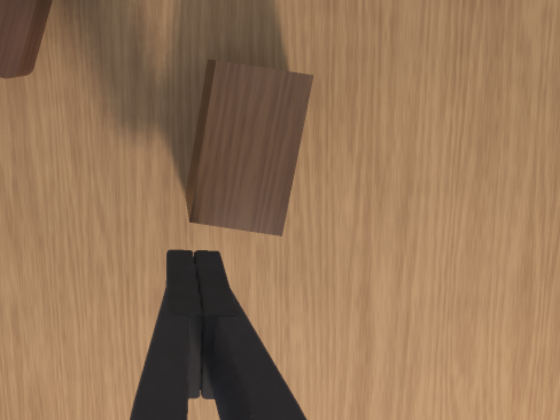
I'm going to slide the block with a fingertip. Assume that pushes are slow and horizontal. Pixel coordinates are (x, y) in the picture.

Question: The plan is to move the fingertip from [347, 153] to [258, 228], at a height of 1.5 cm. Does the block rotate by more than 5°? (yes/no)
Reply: yes
